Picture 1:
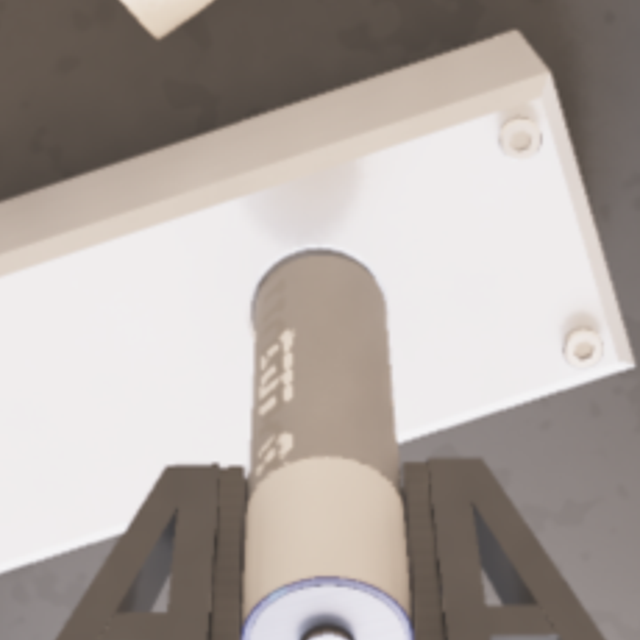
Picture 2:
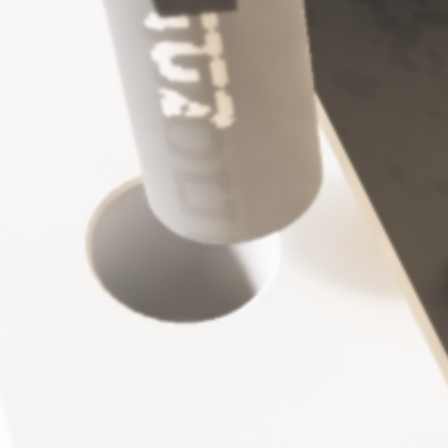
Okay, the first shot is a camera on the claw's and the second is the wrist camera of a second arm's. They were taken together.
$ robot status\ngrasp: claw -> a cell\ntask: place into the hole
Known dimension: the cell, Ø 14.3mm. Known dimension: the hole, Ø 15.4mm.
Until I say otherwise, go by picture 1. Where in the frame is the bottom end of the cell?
x=321, y=309
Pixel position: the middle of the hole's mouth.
x=317, y=311
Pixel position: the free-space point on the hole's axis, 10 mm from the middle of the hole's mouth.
x=323, y=346
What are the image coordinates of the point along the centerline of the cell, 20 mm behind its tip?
x=323, y=422
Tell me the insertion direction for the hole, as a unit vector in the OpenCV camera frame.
[-0.07, -0.33, 0.94]
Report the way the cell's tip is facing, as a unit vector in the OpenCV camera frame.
[-0.02, -0.51, 0.86]
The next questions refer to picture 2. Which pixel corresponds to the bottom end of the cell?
x=235, y=179
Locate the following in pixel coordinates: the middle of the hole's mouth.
x=182, y=243
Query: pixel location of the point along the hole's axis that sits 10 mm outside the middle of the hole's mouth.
x=190, y=165
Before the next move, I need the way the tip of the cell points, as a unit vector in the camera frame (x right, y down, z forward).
[0.13, 0.74, 0.66]
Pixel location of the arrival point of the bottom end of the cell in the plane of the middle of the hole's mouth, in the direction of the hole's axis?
x=226, y=244
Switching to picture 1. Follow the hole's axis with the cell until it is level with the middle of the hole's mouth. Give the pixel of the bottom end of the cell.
x=316, y=281
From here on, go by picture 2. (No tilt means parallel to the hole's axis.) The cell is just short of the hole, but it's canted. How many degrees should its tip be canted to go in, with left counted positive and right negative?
+12°
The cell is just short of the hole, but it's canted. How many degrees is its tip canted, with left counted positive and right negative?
-12°
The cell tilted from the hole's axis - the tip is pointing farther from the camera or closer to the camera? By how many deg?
2° closer
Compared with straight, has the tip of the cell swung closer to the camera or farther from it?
closer
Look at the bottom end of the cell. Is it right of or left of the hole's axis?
right
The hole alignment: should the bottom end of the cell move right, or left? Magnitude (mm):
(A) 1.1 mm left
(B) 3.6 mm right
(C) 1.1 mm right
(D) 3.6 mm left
D
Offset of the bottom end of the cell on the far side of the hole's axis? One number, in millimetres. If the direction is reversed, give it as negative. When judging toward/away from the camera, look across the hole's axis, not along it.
0.4
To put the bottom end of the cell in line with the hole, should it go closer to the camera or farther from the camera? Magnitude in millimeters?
0.4 mm closer
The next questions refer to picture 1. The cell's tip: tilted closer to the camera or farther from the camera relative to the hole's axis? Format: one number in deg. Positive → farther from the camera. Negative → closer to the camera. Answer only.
-11
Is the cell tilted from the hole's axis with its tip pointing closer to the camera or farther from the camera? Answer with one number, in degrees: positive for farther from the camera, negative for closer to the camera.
-11
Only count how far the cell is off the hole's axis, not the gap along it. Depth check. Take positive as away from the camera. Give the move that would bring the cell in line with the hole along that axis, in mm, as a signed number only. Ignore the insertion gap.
+3.6
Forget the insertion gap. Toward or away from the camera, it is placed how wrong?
Too much toward the camera
